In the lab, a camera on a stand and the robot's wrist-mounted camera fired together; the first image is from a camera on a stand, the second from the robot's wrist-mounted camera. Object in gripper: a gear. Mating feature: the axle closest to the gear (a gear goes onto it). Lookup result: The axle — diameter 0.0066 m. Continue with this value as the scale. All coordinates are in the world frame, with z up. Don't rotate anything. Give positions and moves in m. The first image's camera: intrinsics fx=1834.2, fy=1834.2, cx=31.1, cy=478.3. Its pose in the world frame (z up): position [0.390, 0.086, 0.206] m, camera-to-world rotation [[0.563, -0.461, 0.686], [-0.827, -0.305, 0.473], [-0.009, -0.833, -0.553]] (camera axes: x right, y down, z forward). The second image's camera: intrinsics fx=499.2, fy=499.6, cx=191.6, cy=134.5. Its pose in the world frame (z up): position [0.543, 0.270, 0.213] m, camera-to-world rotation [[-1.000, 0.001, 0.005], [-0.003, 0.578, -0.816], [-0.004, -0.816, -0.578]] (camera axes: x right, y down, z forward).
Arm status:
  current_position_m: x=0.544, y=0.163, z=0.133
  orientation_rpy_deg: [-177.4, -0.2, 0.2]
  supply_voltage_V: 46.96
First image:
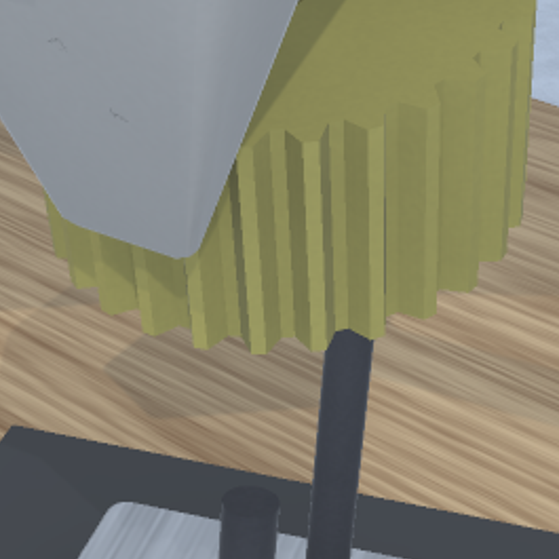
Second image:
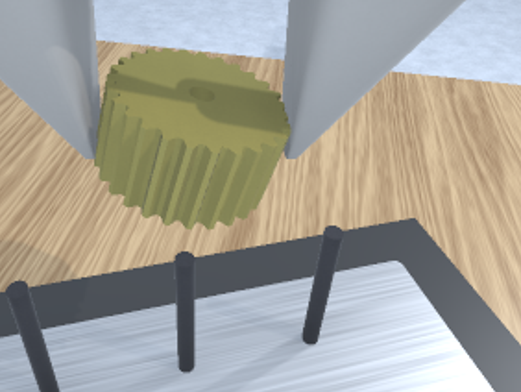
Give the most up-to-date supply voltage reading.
46.96 V

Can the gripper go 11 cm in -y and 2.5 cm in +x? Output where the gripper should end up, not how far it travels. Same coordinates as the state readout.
x=0.569, y=0.053, z=0.133

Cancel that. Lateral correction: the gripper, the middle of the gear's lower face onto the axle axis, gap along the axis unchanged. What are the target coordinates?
x=0.543, y=0.164, z=0.133
